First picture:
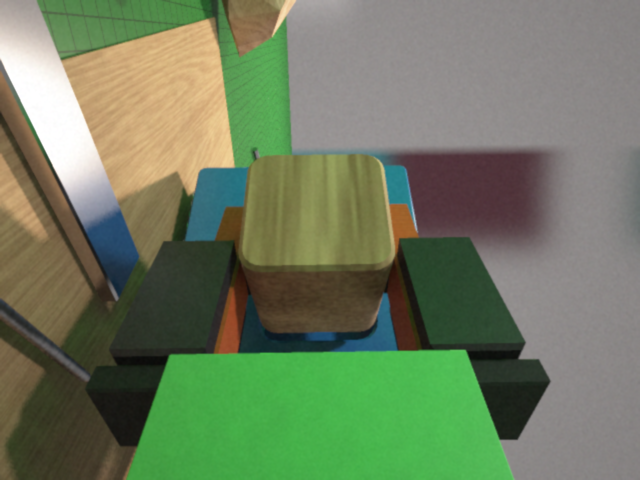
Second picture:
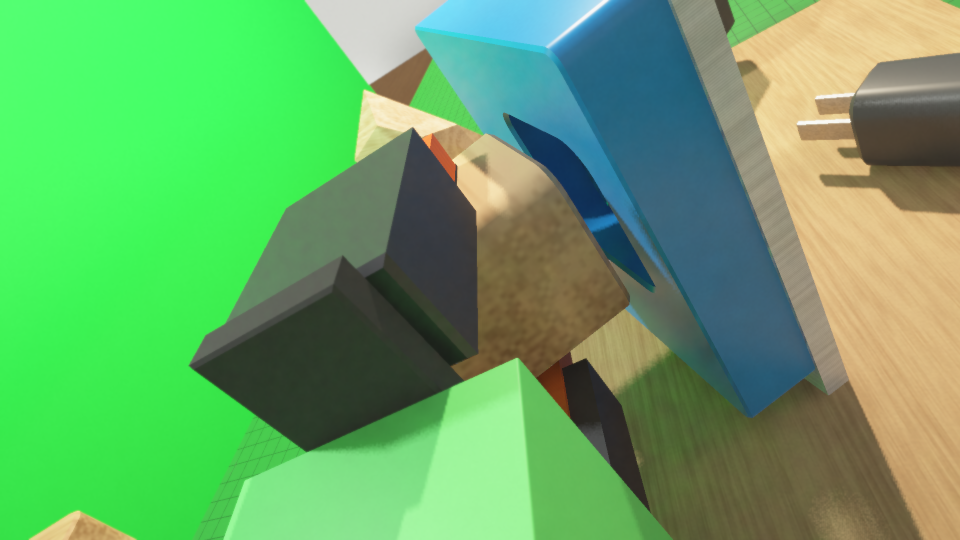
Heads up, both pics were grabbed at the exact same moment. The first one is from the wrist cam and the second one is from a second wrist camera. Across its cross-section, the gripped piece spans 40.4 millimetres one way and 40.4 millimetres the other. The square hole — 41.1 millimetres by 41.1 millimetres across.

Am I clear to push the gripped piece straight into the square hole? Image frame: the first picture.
Yes. It's lined up and straight, so push it straight in.
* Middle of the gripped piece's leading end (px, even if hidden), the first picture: (317, 280)
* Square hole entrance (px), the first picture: (317, 286)
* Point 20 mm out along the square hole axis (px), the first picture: (317, 260)
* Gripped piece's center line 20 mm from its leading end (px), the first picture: (317, 252)
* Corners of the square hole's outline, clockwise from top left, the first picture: (266, 242), (367, 240), (376, 338), (259, 340)
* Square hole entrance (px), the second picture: (575, 200)
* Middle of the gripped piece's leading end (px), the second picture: (558, 213)
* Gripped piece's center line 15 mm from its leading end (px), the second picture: (506, 254)
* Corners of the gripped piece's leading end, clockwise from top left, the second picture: (487, 130), (553, 171), (636, 305), (561, 241)
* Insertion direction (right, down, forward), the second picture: [0.79, -0.62, -0.01]
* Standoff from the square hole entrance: 5.0 mm
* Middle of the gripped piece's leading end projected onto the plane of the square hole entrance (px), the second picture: (575, 199)
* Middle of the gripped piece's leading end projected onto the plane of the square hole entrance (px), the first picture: (317, 286)
